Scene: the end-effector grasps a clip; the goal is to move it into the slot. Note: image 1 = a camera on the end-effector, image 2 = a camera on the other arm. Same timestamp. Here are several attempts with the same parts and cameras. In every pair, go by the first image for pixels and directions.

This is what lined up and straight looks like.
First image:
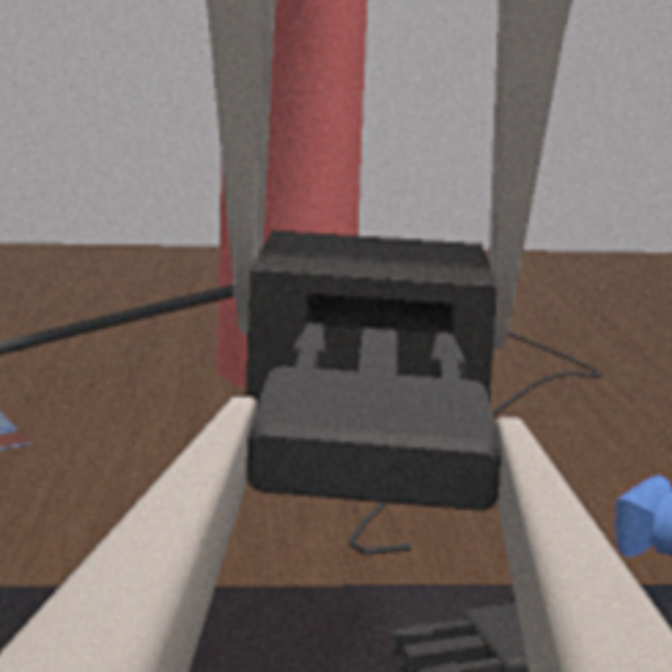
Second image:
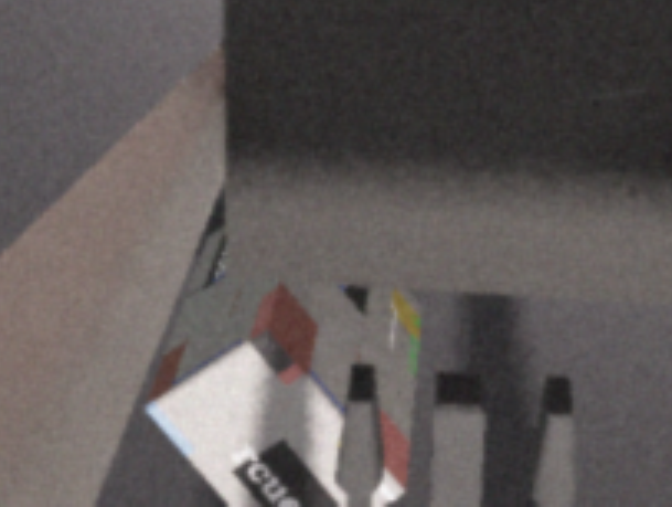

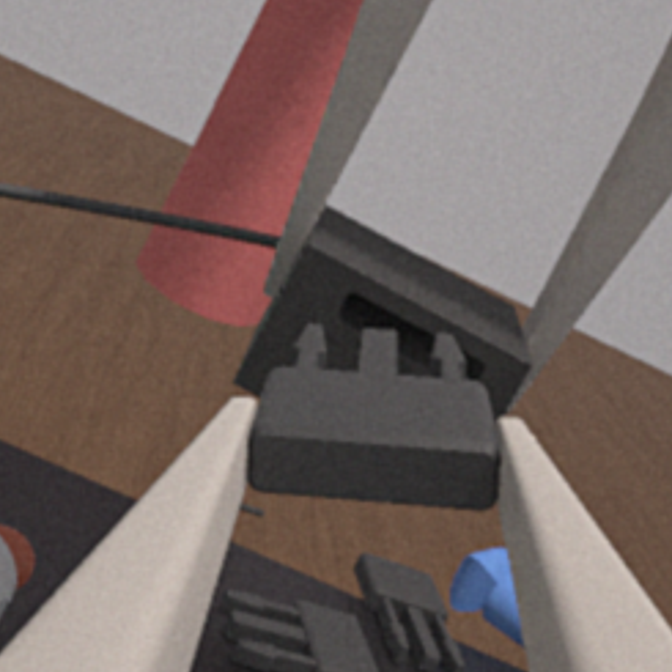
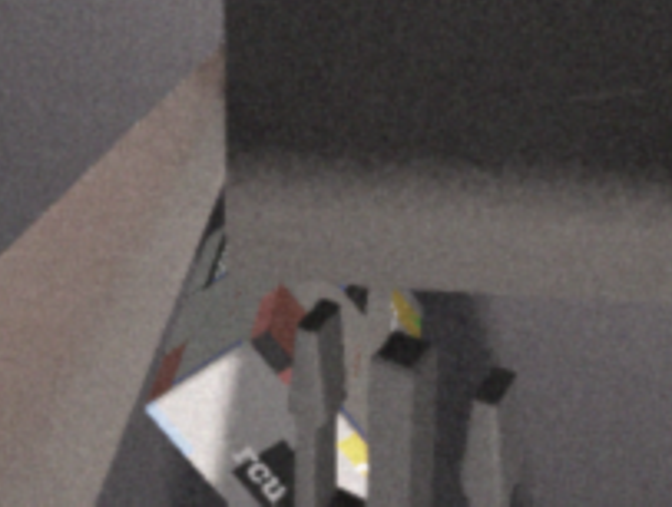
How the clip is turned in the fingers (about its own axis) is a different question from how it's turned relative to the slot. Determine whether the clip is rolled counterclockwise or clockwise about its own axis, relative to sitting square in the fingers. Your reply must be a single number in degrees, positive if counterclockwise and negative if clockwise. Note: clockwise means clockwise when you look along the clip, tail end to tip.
0
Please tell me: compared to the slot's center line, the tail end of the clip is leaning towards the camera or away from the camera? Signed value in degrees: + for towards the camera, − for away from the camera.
1
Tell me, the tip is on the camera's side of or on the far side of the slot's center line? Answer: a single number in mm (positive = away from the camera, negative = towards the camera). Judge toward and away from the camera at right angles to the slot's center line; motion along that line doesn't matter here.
-3.1
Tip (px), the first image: [378, 346]
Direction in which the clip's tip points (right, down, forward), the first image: [0.08, -0.08, 0.99]

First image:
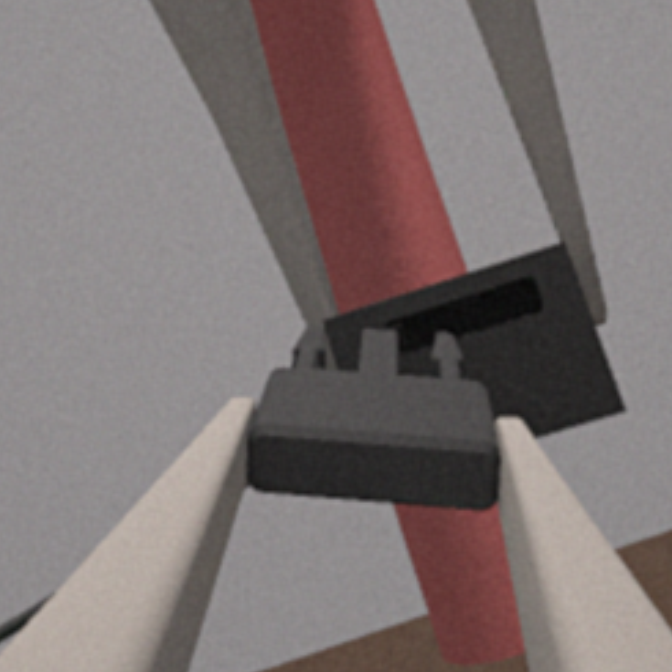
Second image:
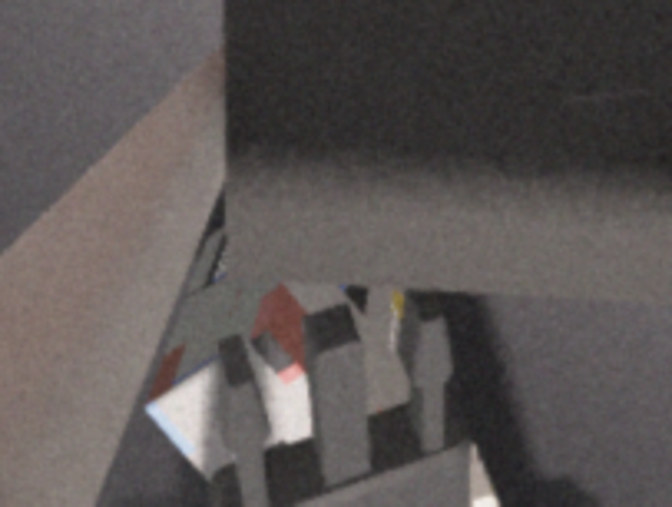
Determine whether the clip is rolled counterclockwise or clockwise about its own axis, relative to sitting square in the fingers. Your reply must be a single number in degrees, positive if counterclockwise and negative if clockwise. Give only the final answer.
0
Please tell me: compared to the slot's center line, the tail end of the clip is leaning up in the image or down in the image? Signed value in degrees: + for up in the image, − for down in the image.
-16
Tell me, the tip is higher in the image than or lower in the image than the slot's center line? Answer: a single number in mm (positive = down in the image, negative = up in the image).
4.5
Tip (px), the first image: [378, 346]
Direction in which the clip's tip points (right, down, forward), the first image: [0.08, -0.08, 0.99]
